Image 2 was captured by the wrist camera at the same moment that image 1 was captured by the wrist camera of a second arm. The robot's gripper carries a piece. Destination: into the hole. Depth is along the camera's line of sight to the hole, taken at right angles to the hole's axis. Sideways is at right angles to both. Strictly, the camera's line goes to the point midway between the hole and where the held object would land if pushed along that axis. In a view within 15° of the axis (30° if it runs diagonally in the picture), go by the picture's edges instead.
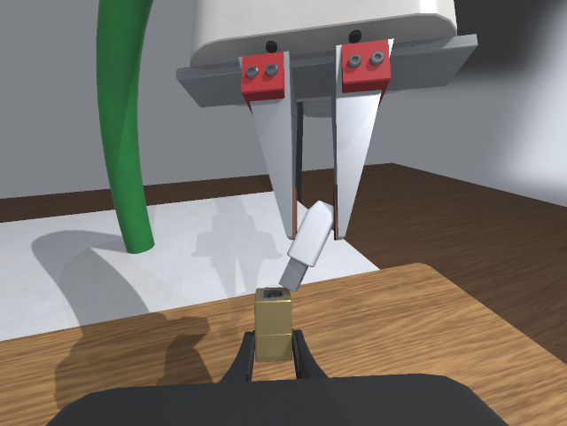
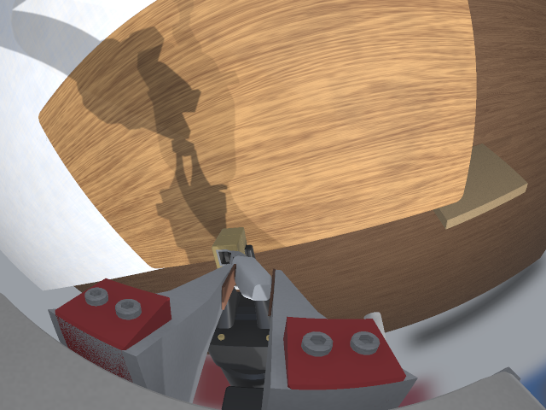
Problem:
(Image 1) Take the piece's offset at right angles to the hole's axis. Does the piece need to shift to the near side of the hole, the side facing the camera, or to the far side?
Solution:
near

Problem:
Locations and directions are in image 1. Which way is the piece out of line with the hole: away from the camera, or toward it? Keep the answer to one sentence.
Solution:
It is out of line away from the camera.

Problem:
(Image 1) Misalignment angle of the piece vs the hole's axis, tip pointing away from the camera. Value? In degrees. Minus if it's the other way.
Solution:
-8

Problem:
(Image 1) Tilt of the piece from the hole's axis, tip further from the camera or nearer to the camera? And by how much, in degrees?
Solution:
Nearer, 8°

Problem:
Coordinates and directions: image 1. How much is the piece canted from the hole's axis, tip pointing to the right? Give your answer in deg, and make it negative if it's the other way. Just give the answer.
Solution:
-26

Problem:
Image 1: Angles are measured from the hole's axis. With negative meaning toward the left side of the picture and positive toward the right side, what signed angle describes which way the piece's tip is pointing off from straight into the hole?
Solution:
-26°

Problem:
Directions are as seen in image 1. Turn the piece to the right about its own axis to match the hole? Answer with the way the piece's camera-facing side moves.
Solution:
Yes

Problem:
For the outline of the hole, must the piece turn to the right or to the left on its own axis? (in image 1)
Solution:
Right

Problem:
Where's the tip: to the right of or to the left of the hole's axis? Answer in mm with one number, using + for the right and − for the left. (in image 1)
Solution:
6.5
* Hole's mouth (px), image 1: (272, 293)
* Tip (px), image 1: (288, 287)
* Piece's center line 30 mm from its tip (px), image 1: (318, 223)
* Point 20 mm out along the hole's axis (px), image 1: (272, 245)
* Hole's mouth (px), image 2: (226, 257)
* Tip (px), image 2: (236, 258)
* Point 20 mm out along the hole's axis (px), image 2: (217, 279)
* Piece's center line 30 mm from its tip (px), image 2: (254, 283)
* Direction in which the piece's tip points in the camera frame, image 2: [-0.39, -0.14, 0.91]
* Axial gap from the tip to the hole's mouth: 2.1 mm
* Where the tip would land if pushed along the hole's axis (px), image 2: (237, 256)
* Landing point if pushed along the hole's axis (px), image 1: (288, 292)

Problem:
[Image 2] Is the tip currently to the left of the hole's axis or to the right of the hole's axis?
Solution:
Right

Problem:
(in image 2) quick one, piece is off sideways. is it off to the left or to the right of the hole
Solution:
to the right
